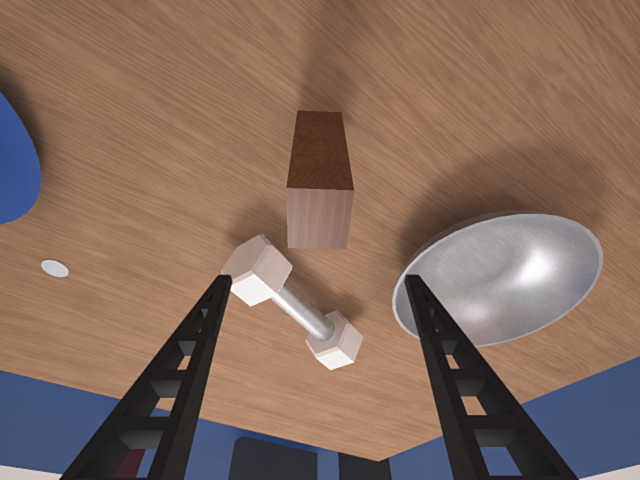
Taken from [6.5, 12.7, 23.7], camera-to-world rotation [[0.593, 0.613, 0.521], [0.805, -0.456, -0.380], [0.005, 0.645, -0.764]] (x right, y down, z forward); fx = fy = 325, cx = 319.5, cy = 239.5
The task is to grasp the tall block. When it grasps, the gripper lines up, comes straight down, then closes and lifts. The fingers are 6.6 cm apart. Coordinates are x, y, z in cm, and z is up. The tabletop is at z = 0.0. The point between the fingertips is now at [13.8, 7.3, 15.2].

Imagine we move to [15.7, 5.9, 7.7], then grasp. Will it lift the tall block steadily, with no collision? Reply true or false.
true
